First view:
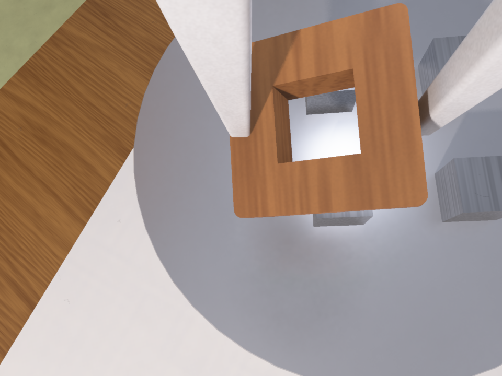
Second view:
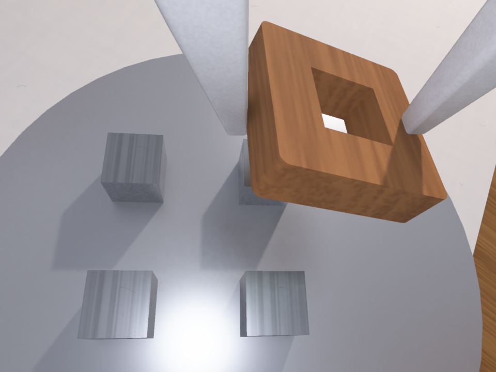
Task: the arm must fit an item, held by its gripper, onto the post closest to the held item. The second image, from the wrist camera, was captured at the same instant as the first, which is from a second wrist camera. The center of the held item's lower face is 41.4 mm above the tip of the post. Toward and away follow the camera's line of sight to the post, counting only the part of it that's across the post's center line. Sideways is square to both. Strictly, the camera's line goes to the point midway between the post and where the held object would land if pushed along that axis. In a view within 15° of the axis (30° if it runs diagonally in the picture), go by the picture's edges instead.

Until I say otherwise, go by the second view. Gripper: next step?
Tilt the item's top 11° left and 17° toward the camera, pivoting on its leading end. Move the item 13.4 mm left and 5.5 mm away from the camera. Then slide it straight on.
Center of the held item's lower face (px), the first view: (325, 129)
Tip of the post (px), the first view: (342, 190)
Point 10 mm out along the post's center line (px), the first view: (345, 184)
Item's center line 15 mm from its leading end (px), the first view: (315, 118)
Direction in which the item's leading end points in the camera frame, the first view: [0.40, 0.06, 0.91]
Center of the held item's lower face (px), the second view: (321, 138)
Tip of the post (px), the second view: (270, 163)
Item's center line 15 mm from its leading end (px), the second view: (349, 108)
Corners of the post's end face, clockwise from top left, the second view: (243, 138), (294, 141), (297, 188), (244, 186)
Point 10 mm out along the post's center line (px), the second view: (274, 152)
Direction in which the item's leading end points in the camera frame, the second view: [-0.41, 0.51, 0.75]
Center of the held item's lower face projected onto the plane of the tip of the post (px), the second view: (292, 186)
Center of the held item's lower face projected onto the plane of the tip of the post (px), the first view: (318, 167)
